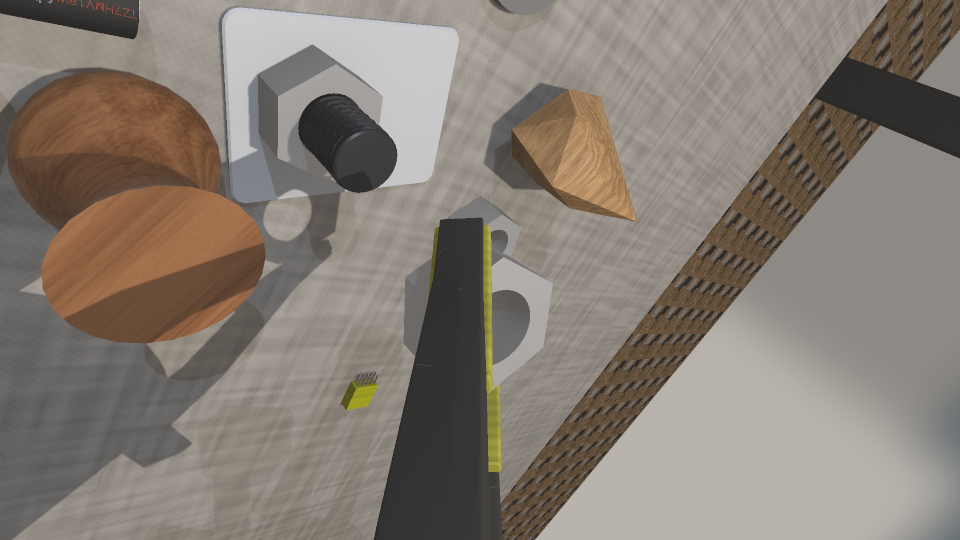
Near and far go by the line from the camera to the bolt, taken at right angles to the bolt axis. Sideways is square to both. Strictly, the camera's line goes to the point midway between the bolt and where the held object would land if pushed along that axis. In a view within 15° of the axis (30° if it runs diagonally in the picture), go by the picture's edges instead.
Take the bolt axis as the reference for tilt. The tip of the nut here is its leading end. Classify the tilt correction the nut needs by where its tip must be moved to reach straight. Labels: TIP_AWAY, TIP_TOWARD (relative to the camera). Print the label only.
TIP_TOWARD

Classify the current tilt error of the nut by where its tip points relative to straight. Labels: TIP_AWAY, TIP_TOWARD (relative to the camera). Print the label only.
TIP_AWAY

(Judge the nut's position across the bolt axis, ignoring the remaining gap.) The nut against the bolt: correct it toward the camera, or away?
toward the camera

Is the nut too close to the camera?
No.
